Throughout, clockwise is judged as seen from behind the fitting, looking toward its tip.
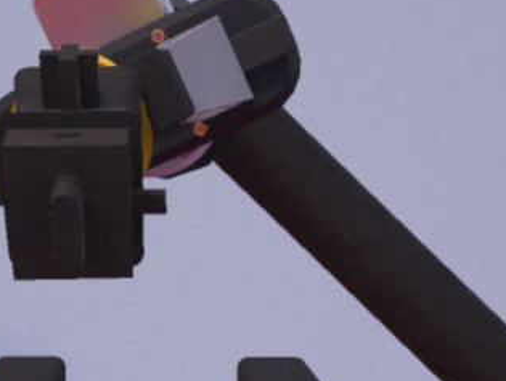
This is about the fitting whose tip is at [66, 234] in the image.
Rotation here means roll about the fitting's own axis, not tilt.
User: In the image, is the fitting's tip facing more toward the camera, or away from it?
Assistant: Toward
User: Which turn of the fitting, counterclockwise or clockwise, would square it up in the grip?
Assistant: Clockwise
